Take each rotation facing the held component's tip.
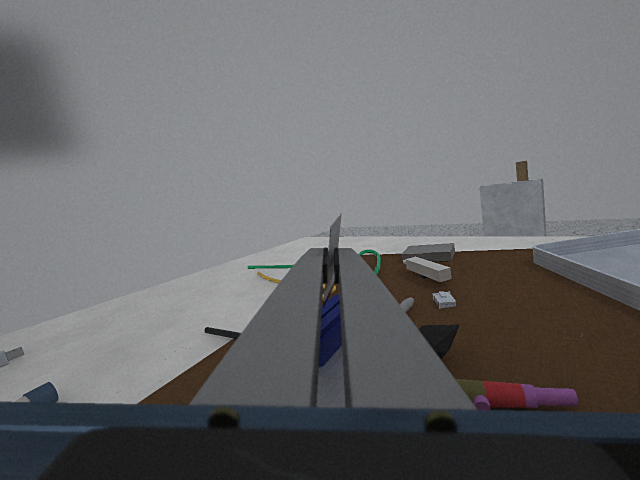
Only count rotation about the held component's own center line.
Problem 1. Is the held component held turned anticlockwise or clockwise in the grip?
anticlockwise
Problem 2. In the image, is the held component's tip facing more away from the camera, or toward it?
away
